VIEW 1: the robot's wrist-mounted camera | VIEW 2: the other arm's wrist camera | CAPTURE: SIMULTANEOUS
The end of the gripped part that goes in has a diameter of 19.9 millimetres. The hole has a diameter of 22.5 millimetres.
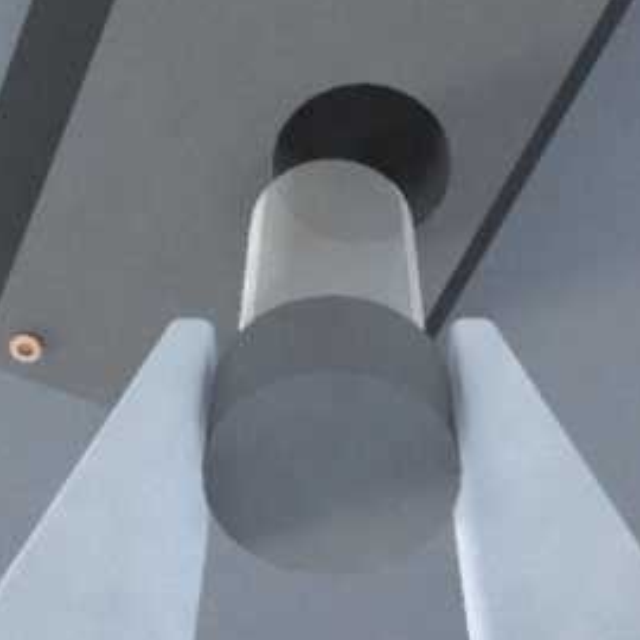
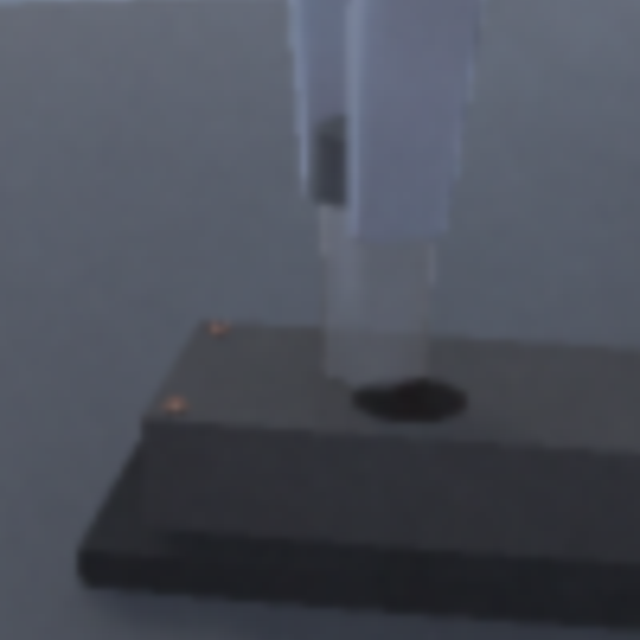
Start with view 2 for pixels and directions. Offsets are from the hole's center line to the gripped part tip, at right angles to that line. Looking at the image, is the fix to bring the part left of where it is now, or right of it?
The fix is to bring it right.
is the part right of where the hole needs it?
no
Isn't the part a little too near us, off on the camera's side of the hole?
No
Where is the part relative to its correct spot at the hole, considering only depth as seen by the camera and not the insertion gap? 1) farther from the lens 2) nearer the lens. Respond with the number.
1
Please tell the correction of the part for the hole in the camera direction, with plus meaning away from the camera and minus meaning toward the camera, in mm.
-1 mm
